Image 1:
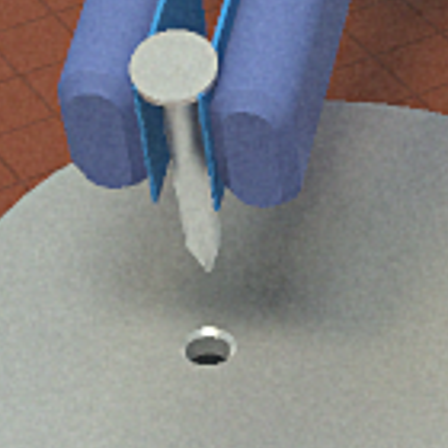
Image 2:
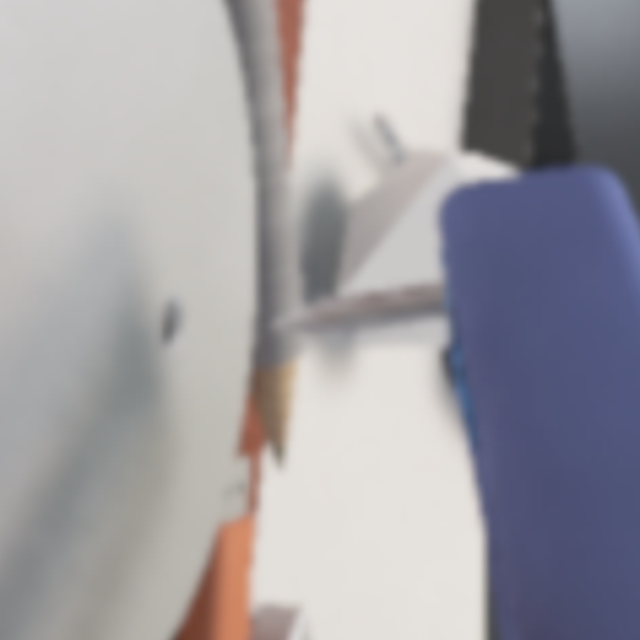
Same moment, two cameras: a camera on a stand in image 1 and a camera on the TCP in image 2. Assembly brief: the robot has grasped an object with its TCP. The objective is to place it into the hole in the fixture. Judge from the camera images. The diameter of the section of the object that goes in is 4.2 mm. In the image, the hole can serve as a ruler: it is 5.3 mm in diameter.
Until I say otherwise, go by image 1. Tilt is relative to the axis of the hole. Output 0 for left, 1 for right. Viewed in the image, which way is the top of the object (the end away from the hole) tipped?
0
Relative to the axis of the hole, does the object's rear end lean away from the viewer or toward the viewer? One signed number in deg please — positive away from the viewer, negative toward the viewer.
-18
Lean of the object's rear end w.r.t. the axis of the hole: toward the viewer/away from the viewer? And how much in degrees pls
Toward, 18°
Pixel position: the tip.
x=208, y=269
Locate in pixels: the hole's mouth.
x=208, y=346
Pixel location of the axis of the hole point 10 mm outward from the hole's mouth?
x=205, y=278
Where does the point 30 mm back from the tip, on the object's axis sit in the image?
x=182, y=114
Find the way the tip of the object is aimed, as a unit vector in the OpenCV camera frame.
[0.09, 0.57, 0.82]
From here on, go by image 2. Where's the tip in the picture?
x=273, y=325
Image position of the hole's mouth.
x=173, y=323
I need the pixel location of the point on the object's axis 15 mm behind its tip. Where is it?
x=411, y=304
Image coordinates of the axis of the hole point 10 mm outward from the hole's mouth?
x=261, y=327
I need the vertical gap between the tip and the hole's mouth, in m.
0.0114 m
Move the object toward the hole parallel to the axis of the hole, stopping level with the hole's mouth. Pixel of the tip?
x=173, y=320
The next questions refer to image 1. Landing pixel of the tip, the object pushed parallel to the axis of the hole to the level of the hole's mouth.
x=211, y=347
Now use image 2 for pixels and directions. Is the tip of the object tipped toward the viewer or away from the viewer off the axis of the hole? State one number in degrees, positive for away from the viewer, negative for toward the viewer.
-14
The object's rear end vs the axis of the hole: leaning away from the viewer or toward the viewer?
Away
